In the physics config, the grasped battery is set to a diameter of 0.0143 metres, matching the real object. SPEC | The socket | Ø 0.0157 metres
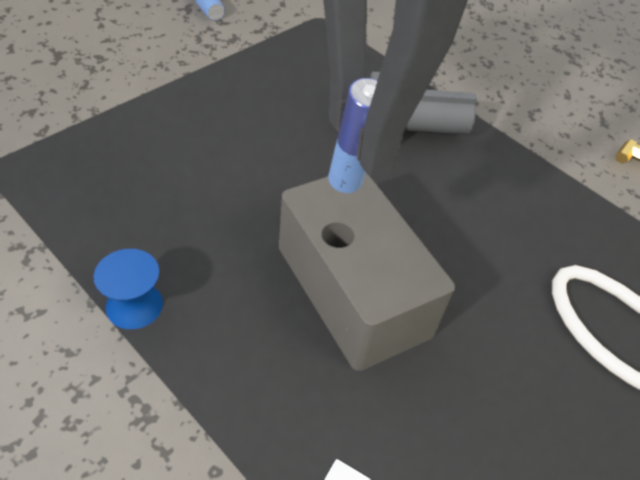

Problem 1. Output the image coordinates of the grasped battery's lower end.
(345, 179)
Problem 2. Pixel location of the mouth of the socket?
(337, 235)
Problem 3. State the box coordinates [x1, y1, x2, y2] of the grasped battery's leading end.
[328, 165, 362, 193]
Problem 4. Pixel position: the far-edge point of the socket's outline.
(339, 222)
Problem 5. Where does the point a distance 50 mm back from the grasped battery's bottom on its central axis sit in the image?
(369, 92)
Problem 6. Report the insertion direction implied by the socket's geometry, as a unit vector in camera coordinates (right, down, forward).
[-0.09, 0.63, 0.77]
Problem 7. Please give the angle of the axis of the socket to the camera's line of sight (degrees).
41°
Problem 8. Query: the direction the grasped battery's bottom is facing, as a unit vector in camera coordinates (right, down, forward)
[-0.14, 0.52, 0.84]
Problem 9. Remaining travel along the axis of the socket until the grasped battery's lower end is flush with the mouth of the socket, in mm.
42 mm
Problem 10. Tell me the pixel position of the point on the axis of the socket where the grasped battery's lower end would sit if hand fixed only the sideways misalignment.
(348, 170)
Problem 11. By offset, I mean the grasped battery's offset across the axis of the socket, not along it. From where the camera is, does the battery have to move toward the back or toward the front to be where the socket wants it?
back
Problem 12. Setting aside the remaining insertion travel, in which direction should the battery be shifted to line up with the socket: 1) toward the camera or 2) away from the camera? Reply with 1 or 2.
2
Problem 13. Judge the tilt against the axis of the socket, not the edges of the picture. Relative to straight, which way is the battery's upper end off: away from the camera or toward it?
Its upper end is off toward the camera.
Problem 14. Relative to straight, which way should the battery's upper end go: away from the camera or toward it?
Its upper end should go away from the camera.
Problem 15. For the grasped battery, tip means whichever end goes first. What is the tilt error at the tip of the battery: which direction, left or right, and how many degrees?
Left, 4°
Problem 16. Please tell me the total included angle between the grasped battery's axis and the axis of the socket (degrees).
8°
